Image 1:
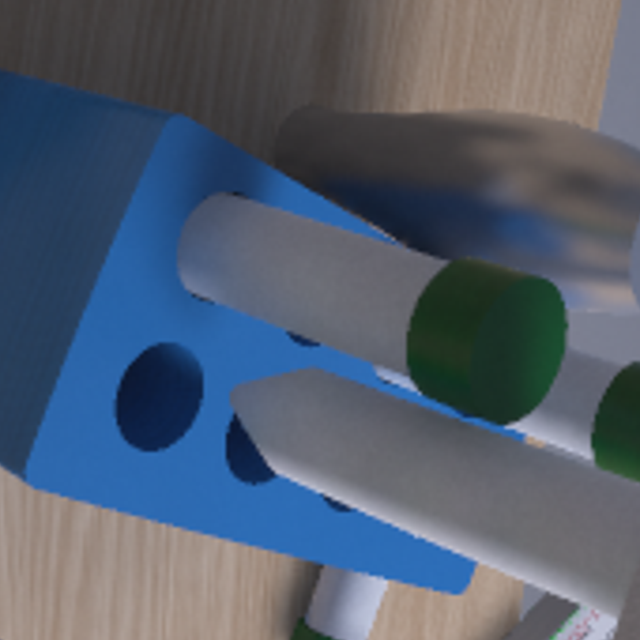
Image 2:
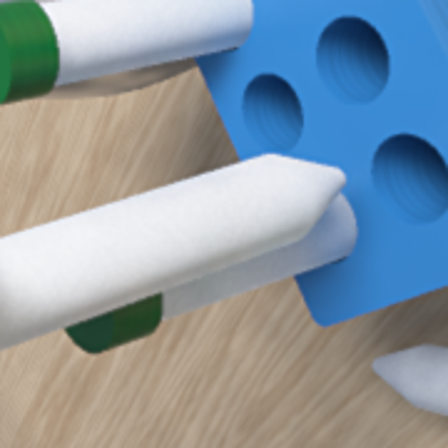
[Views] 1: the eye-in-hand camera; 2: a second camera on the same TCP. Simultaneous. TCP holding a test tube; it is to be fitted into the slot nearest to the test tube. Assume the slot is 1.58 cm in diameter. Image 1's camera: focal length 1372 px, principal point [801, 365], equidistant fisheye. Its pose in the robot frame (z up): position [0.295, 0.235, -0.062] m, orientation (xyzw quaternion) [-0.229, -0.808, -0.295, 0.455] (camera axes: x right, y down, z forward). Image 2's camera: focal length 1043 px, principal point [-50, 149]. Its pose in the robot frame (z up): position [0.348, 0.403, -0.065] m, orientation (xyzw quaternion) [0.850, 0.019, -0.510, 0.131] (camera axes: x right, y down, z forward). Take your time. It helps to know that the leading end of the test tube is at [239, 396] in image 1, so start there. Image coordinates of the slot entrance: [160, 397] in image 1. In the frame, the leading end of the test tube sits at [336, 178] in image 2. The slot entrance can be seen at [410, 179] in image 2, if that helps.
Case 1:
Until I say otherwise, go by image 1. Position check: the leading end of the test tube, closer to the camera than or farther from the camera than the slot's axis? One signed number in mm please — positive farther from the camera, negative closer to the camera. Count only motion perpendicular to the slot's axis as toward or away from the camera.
4
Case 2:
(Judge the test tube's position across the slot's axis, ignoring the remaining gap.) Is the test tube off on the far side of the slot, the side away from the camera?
Yes
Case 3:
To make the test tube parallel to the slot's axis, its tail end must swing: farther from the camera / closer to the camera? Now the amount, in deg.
1° farther
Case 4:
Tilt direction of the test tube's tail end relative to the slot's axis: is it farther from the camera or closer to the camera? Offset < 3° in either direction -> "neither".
neither
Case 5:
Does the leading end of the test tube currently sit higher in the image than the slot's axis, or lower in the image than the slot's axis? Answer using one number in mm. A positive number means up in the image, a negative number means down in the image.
5
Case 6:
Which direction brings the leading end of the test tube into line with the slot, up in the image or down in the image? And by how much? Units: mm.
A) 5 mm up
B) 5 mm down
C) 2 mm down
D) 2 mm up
B
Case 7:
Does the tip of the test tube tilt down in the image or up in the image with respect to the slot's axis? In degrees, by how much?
1° down
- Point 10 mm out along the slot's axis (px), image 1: [203, 418]
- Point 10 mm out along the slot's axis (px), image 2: [368, 192]
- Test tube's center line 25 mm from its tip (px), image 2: [223, 217]
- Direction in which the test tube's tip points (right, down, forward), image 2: [0.87, -0.23, 0.43]
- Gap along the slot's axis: 10 mm
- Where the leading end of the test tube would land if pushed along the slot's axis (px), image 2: [379, 165]
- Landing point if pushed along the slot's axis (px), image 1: [193, 375]
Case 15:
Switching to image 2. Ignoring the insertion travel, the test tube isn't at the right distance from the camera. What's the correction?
Bring it closer to the camera.
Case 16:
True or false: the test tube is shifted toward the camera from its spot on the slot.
False
